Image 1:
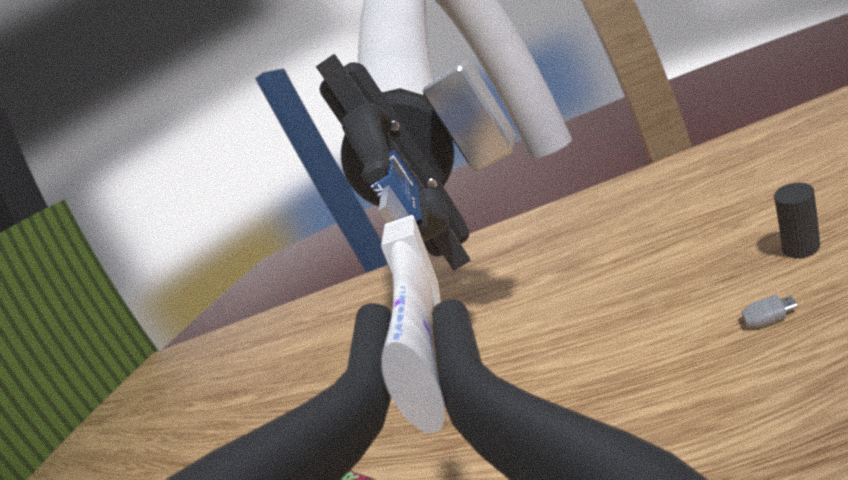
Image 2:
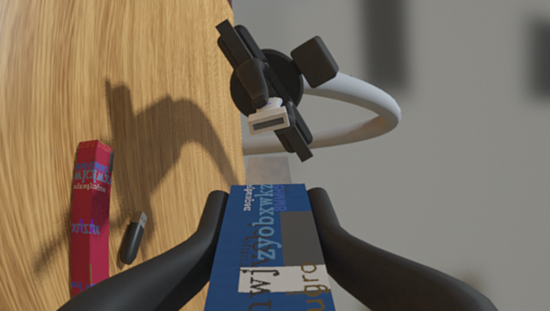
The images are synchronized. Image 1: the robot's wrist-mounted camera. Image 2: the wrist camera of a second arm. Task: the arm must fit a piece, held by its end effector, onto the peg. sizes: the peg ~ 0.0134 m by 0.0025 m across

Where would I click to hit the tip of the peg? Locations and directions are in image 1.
(395, 227)
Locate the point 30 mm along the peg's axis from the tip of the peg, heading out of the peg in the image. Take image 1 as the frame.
(392, 270)
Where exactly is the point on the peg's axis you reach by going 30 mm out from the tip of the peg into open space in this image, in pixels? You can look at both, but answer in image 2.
(268, 134)
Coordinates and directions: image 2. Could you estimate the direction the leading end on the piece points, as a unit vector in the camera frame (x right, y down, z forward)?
[0.02, 0.36, -0.93]
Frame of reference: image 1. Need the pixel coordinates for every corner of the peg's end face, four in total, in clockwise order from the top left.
(378, 210), (385, 206), (411, 243), (404, 247)
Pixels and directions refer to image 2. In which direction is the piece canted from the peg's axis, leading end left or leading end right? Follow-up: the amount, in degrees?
0°
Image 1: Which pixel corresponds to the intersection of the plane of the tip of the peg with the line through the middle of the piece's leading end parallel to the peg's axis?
(410, 216)
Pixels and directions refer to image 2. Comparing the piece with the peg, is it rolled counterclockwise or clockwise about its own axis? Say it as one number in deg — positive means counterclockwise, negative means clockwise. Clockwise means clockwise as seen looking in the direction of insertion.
-13
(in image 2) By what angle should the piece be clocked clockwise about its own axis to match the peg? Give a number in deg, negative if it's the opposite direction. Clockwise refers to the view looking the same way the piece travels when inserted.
-13
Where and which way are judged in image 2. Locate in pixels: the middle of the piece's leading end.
(268, 123)
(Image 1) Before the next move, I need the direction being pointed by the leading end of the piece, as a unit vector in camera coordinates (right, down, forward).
[-0.03, -0.35, 0.94]
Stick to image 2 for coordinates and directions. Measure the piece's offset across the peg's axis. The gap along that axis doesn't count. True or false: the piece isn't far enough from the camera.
True
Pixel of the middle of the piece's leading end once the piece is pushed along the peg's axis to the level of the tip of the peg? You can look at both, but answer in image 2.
(268, 145)
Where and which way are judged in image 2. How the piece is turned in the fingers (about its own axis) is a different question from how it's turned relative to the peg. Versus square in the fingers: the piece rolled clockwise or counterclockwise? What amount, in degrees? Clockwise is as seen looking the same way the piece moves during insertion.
17° counterclockwise
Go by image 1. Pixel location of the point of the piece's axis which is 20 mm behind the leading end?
(412, 296)
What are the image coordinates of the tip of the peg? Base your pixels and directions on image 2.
(268, 160)
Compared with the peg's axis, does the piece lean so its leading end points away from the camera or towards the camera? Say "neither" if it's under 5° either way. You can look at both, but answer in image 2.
neither
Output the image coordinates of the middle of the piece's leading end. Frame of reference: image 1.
(412, 254)
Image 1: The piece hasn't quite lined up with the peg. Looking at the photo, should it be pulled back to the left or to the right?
It should be pulled back to the left.
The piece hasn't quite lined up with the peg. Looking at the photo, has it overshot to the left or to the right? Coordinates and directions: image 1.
It has overshot to the right.
